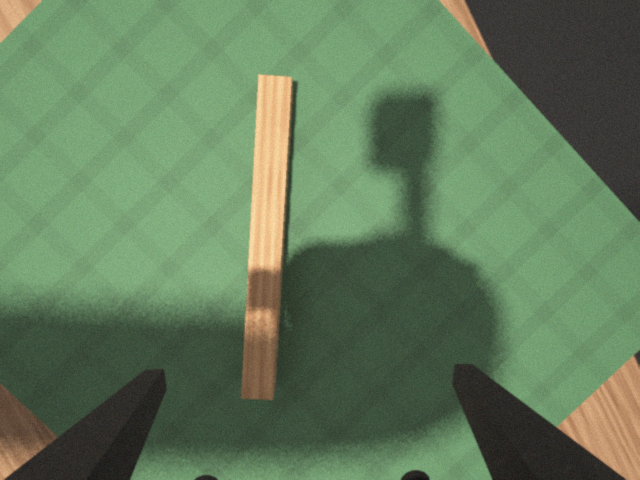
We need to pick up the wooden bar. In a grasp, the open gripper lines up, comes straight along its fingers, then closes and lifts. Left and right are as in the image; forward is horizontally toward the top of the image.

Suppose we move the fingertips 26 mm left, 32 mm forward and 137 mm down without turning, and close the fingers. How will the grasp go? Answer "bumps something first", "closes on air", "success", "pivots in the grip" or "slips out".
success
